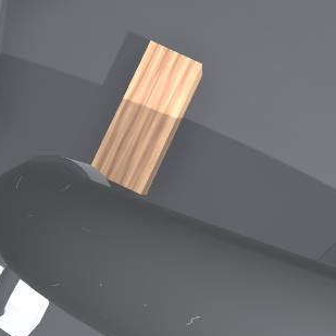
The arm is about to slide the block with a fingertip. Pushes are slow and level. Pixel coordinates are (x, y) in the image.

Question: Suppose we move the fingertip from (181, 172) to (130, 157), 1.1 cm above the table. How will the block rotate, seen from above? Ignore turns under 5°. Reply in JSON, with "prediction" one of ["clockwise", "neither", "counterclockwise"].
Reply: {"prediction": "clockwise"}
